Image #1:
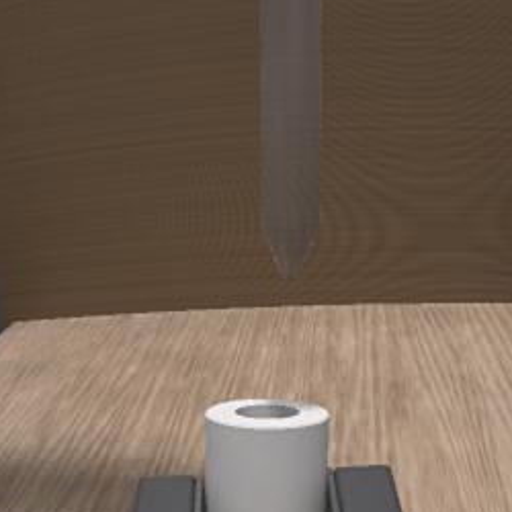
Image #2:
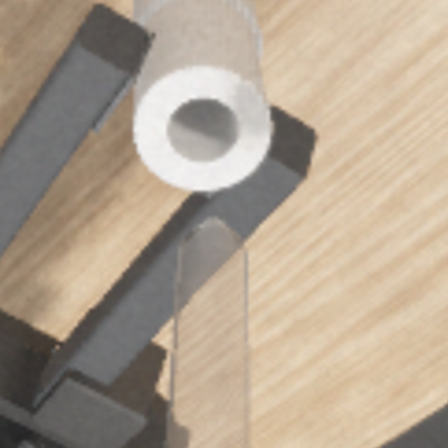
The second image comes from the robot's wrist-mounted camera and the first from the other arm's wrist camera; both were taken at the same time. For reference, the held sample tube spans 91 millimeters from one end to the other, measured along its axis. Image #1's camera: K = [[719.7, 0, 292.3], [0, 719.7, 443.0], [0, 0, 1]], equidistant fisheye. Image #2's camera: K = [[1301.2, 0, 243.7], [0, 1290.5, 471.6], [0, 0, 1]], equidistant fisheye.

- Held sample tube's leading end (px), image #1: [290, 278]
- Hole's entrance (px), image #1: [267, 411]
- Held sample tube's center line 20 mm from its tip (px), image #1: [290, 165]
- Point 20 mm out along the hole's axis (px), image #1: [268, 305]
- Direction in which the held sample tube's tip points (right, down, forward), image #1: [0.00, 0.94, 0.33]
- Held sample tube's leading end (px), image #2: [213, 225]
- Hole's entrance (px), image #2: [203, 130]
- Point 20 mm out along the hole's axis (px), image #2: [206, 179]
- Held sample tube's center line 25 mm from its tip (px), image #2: [211, 313]
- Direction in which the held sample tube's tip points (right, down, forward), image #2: [-0.01, -0.65, 0.76]
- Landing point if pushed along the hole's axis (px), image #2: [207, 159]
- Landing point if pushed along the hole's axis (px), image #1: [287, 416]

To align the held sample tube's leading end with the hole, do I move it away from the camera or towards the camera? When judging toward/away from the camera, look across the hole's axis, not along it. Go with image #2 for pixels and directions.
Towards

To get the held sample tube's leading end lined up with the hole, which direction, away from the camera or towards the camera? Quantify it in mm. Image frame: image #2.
5.5 mm towards

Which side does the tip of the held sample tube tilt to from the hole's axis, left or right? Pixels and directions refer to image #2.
Right

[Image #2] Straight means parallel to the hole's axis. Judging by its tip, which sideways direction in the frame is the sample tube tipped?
Right

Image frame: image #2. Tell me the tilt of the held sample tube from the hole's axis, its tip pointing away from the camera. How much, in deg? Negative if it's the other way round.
-2

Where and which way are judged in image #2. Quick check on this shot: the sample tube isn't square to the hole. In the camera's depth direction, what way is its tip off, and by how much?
Toward the camera, 2°

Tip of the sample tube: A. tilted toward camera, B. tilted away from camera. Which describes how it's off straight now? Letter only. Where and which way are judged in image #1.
B

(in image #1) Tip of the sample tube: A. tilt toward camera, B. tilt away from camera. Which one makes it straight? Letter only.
A
